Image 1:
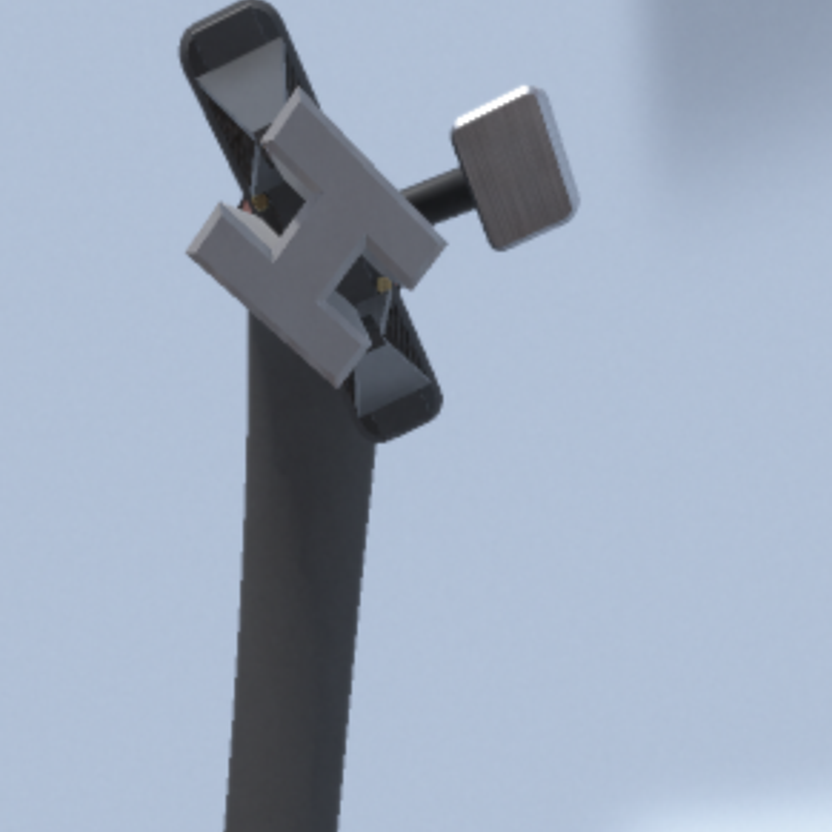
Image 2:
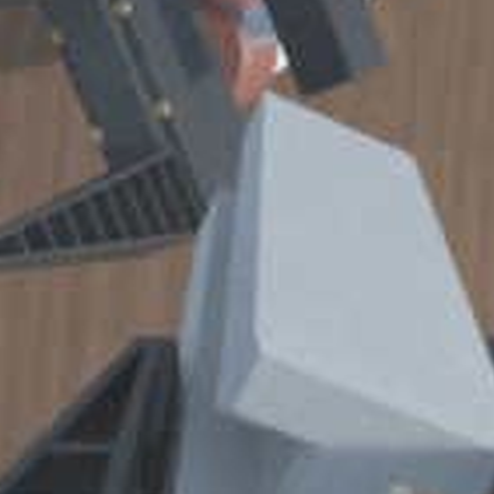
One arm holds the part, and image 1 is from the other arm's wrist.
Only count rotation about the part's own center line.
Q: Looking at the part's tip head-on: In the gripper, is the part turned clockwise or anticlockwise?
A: anticlockwise
